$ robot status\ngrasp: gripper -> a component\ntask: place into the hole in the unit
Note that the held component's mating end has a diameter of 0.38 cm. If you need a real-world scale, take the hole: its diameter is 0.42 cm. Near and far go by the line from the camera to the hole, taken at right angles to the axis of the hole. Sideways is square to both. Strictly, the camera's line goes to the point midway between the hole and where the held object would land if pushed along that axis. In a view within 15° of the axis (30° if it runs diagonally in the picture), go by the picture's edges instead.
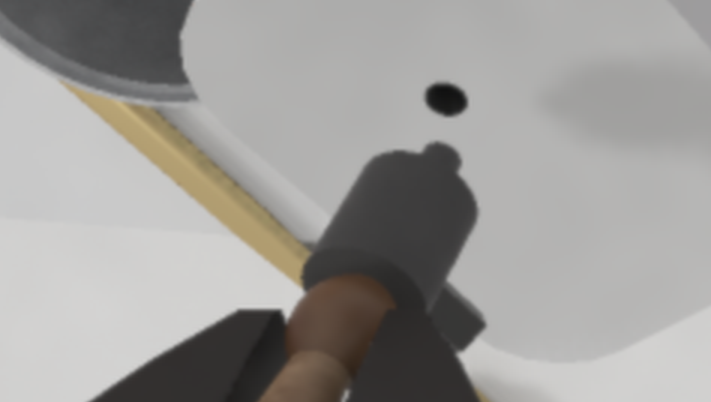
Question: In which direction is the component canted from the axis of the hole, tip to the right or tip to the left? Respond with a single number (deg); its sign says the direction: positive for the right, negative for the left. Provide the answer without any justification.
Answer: 10.6
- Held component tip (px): (442, 156)
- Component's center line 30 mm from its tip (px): (316, 379)
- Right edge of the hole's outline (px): (467, 105)
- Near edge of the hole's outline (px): (450, 83)
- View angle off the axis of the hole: 38.6°
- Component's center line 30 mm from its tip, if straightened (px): (387, 385)
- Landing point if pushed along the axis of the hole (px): (456, 101)
